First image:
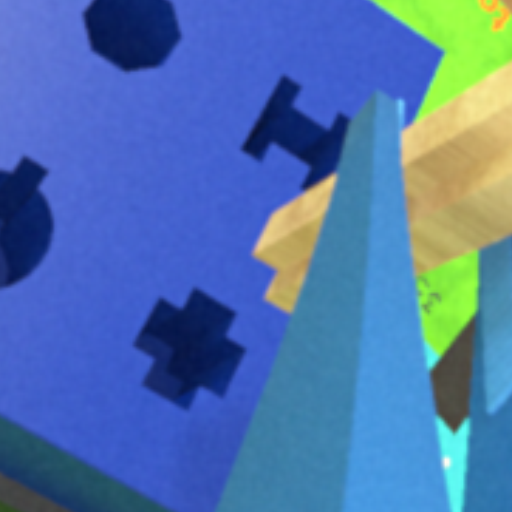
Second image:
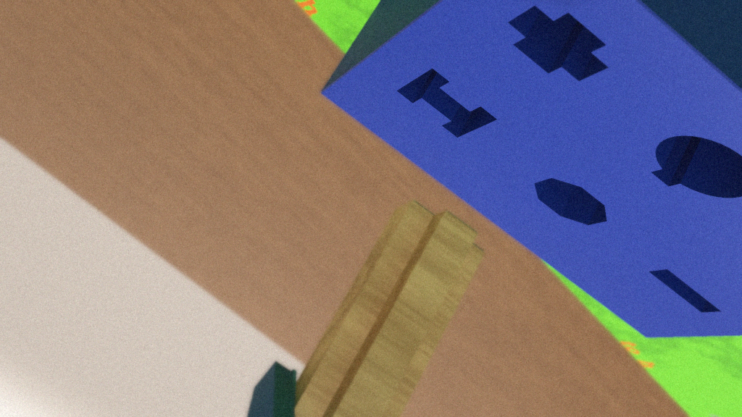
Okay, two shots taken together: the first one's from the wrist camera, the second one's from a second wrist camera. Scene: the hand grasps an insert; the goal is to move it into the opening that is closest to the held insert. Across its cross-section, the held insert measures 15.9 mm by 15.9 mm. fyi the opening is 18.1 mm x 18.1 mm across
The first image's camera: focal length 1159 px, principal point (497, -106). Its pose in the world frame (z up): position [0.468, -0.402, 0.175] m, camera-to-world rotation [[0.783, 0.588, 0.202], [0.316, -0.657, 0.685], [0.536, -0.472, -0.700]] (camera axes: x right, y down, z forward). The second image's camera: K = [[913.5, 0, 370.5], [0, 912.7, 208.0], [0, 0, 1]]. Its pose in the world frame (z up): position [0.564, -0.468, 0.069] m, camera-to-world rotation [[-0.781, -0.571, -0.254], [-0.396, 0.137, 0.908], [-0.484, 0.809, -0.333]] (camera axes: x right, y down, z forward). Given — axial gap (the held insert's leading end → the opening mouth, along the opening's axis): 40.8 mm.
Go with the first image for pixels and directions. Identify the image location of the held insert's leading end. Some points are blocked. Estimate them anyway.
(305, 261)
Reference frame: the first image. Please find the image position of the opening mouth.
(191, 347)
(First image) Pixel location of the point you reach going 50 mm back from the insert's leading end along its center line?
(476, 170)
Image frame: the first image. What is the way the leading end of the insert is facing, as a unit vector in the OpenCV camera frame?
[-0.52, 0.44, 0.73]
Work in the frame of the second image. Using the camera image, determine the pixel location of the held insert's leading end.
(441, 228)
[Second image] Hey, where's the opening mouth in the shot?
(557, 44)
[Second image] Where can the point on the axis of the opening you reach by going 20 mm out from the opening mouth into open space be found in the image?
(510, 129)
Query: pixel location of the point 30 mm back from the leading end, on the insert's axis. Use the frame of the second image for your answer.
(359, 378)
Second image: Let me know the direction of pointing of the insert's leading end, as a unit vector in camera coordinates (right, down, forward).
[0.47, -0.80, 0.37]
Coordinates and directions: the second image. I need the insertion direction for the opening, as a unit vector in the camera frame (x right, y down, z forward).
[0.48, -0.81, 0.33]
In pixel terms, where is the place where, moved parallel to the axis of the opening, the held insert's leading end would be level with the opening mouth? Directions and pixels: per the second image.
(540, 51)
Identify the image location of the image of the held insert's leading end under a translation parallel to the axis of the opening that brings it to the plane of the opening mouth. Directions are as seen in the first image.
(207, 321)
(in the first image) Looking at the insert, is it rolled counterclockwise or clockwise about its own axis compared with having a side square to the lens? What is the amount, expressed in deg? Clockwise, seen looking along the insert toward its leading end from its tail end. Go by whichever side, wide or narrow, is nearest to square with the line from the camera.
Counterclockwise, 36 degrees
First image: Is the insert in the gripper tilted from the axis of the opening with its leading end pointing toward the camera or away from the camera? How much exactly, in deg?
Away, 2 degrees
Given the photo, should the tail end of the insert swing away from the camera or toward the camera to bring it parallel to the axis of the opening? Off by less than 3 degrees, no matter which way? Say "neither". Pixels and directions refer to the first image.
neither
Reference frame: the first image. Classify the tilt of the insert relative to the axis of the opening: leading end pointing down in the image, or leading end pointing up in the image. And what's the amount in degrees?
Up, 1 degree
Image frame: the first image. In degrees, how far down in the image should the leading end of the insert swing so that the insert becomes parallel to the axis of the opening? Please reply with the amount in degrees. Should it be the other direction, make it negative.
1
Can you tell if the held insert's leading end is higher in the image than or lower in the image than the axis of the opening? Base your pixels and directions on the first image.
Higher
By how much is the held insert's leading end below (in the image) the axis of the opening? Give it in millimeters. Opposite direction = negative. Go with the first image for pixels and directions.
-2.4
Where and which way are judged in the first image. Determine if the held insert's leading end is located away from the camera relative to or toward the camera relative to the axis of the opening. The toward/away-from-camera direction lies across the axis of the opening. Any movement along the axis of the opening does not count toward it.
Away
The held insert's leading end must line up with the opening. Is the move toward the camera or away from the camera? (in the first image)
Toward
